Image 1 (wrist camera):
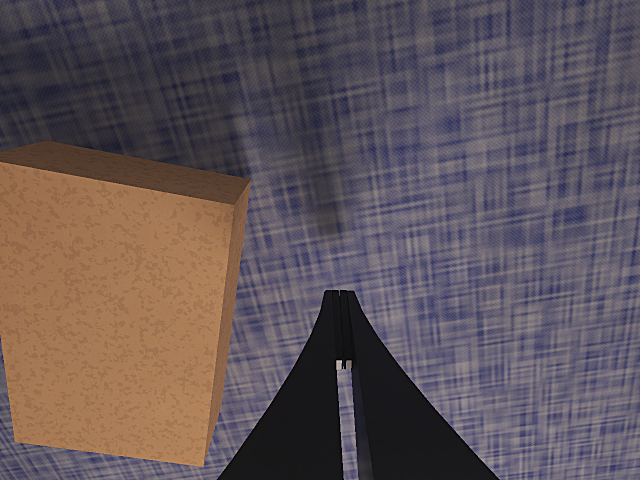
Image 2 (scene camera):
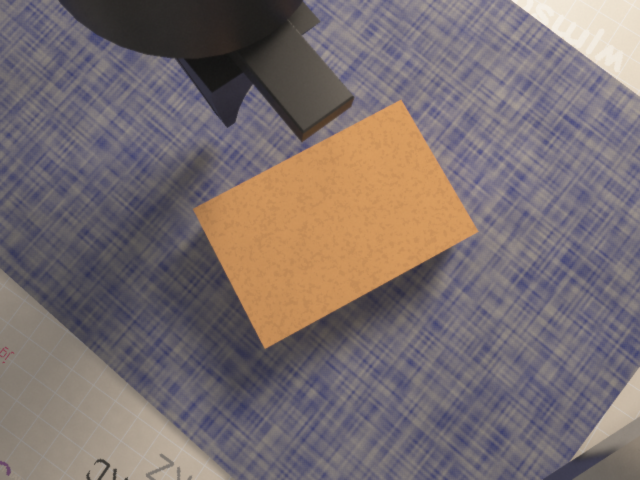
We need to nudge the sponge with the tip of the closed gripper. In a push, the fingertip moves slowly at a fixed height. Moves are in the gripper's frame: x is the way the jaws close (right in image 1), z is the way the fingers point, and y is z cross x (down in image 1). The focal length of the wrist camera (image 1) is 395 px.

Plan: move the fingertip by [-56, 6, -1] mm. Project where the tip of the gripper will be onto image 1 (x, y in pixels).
[175, 308]

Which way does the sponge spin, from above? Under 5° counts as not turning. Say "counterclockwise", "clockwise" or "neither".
neither
